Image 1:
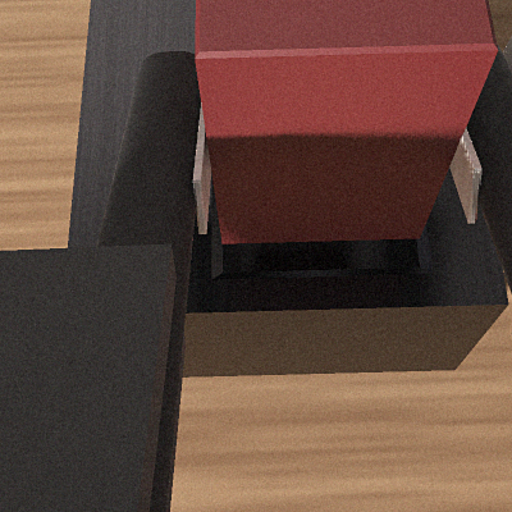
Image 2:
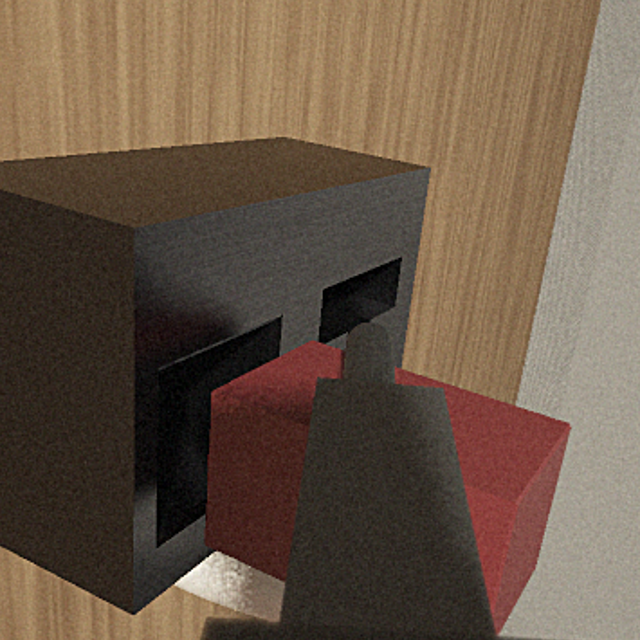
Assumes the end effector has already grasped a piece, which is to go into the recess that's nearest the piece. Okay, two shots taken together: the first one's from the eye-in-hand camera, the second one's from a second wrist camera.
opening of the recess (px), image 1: (315, 176)
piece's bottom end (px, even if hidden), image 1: (315, 154)
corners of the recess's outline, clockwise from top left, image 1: (221, 98), (400, 92), (421, 263), (222, 269)
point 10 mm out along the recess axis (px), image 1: (318, 154)
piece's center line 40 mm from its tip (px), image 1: (326, 37)
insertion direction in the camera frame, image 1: [0.02, 0.49, 0.87]
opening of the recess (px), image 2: (222, 425)
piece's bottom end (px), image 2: (258, 436)
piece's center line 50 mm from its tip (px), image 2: (466, 517)
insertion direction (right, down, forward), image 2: [-0.89, -0.28, 0.37]
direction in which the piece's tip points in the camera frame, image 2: [-0.89, -0.28, 0.36]
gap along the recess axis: 9.9 mm
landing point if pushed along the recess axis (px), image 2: (222, 423)
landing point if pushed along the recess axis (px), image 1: (313, 176)
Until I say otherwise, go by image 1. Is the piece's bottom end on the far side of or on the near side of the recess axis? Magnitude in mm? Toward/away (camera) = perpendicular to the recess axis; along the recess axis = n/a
near side, 0.1 mm
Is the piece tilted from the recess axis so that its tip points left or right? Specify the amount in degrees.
0°
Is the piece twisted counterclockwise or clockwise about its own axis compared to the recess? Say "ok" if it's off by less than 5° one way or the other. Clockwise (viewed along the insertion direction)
ok
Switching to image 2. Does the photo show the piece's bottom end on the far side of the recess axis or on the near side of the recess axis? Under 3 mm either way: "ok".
ok
